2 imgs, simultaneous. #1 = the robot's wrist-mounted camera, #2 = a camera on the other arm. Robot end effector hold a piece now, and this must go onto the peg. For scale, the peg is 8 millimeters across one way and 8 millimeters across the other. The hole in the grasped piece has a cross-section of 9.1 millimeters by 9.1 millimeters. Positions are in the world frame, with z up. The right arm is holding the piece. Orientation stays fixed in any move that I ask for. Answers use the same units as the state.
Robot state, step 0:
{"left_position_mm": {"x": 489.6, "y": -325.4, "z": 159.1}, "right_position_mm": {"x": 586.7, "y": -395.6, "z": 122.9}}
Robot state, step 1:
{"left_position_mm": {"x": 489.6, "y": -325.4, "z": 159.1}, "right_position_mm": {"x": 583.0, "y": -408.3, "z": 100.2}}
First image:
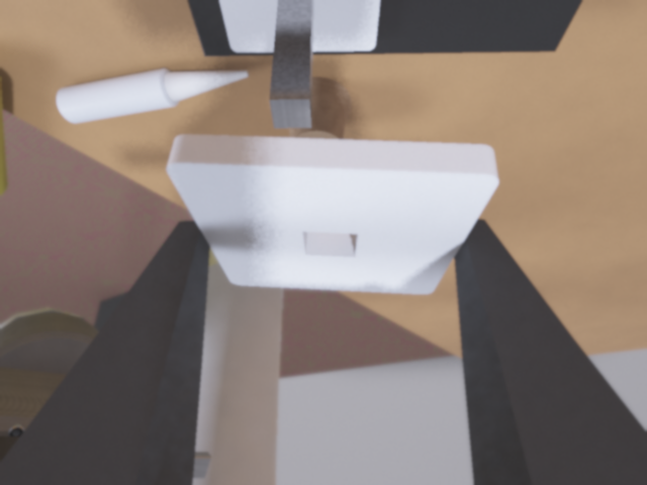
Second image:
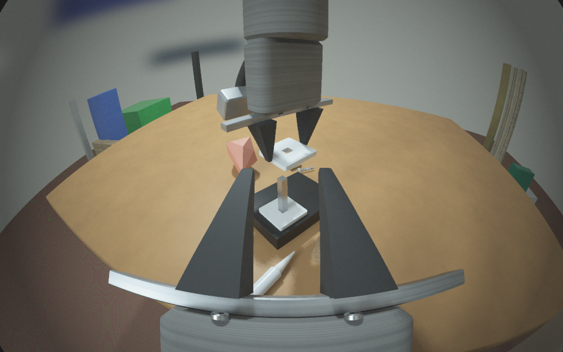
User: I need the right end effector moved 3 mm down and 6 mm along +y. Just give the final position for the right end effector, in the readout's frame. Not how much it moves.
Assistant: {"x": 583.0, "y": -402.3, "z": 97.2}

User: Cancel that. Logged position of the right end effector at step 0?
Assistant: {"x": 586.7, "y": -395.6, "z": 122.9}

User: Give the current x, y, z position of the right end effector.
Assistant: {"x": 583.0, "y": -408.3, "z": 100.2}
